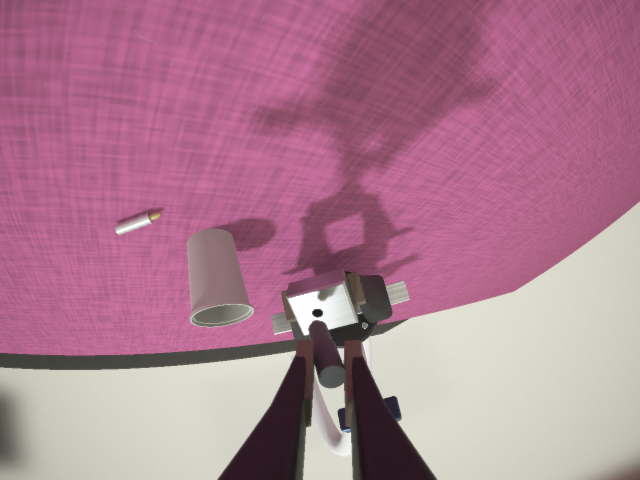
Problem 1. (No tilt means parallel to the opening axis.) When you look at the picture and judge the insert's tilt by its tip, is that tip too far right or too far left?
The tip is too far left.
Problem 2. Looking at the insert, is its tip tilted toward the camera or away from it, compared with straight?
away
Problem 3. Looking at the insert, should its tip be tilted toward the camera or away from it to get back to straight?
toward
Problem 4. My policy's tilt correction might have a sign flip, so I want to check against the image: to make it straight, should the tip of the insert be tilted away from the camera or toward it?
The tip should be tilted toward the camera.
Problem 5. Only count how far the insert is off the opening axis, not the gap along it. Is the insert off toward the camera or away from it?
toward
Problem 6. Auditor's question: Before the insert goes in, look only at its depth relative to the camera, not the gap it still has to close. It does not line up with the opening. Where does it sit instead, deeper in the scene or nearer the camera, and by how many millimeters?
Nearer the camera, 1.3 mm
